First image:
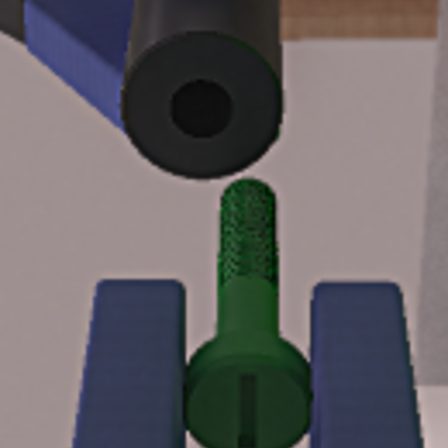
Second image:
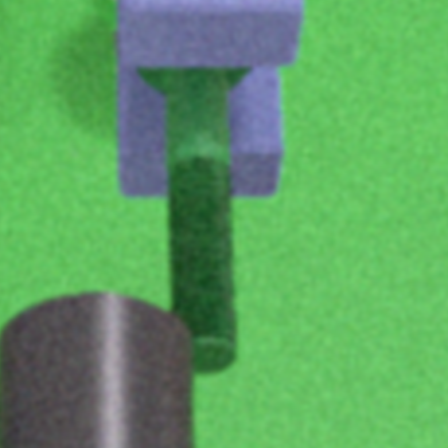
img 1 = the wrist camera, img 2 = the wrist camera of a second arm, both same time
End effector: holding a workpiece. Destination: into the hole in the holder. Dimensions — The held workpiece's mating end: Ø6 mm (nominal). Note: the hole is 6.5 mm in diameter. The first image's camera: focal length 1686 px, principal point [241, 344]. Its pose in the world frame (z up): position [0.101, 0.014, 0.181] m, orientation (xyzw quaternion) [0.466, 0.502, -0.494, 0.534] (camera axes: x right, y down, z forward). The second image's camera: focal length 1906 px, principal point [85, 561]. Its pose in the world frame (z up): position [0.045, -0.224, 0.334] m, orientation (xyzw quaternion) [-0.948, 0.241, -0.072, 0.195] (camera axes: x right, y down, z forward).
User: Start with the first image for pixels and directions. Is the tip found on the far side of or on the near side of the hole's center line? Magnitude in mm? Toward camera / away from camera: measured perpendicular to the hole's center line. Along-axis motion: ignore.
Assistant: far side, 9.5 mm
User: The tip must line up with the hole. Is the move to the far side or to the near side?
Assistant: near side
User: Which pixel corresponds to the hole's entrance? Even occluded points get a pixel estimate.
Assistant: [201, 109]
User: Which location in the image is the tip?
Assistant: [248, 201]
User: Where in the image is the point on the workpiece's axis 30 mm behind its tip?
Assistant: [247, 365]
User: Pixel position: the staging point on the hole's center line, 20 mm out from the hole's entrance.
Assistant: [196, 204]
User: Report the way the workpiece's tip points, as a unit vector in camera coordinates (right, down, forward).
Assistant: [0.01, -0.55, 0.83]
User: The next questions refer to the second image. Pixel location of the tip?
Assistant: [204, 359]
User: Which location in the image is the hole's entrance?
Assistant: [93, 345]
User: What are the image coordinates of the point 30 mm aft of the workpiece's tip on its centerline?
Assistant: [195, 83]
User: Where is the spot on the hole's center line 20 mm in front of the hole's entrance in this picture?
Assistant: [93, 152]
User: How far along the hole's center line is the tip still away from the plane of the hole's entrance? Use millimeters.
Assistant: 1.7 mm
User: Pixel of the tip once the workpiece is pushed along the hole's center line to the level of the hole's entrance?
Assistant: [205, 376]
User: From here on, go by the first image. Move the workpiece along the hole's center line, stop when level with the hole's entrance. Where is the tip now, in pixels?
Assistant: [248, 193]
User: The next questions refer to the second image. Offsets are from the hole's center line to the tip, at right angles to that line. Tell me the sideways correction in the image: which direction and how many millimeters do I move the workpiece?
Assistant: Left, 9.4 mm
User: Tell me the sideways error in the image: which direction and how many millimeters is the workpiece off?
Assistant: Right, 9.4 mm
